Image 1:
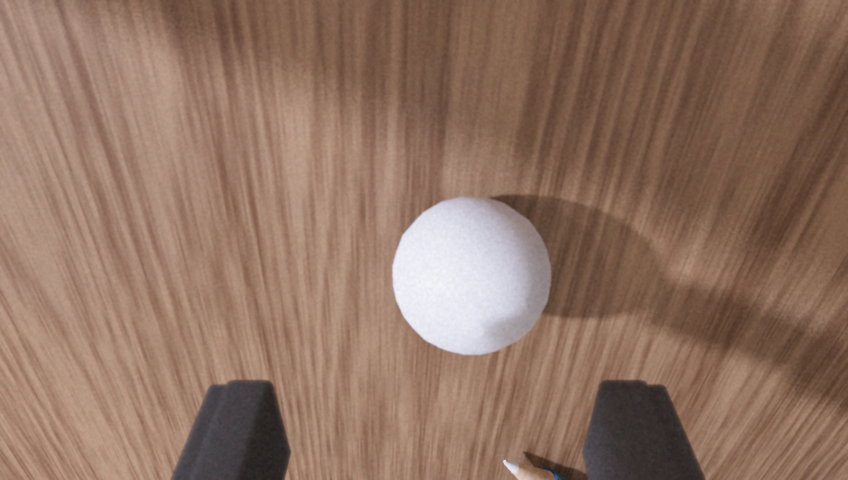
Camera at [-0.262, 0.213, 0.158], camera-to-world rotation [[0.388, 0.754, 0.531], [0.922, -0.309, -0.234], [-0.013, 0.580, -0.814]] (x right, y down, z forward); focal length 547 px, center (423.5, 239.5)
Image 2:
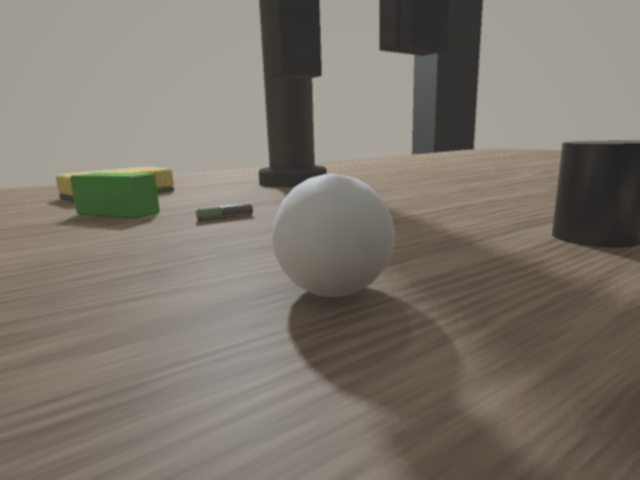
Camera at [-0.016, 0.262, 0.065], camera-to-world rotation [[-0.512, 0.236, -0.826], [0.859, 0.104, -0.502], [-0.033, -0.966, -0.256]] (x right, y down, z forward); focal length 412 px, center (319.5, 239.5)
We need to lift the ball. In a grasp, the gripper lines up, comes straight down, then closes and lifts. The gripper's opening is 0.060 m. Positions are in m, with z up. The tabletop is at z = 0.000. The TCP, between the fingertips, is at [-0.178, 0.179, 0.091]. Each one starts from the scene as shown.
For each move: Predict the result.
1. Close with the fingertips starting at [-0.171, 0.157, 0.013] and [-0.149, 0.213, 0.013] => It's held firmly, and lifts cleanly.
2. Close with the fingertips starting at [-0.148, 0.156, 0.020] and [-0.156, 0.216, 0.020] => It's held firmly, and lifts cleanly.
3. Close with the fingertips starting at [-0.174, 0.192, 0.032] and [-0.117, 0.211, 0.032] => A finger hits the ball on the way in.
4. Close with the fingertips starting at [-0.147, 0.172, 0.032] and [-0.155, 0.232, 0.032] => A finger hits the ball on the way in.
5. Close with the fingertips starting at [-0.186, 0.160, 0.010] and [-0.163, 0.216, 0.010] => It's held firmly, and lifts cleanly.
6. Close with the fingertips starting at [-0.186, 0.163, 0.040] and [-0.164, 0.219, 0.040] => It slips out of the fingers as they lift.
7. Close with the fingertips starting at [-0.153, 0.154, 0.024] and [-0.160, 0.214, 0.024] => It's held firmly, and lifts cleanly.
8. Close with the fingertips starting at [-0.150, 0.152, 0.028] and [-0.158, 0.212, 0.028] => It's held firmly, and lifts cleanly.
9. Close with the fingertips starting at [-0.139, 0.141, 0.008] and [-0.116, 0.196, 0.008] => It slips out as the fingers close.
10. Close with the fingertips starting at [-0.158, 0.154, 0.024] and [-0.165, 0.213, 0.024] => It's held firmly, and lifts cleanly.
